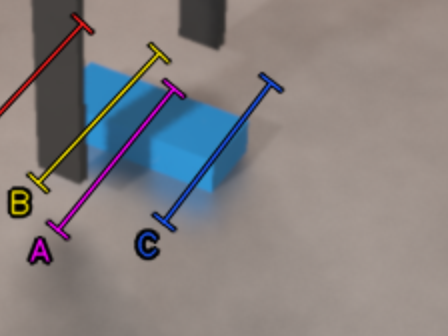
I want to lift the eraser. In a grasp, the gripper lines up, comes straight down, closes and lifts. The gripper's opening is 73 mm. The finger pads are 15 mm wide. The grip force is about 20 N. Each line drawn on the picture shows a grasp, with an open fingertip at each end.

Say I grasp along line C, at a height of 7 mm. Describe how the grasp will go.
It's held firmly, and lifts cleanly.
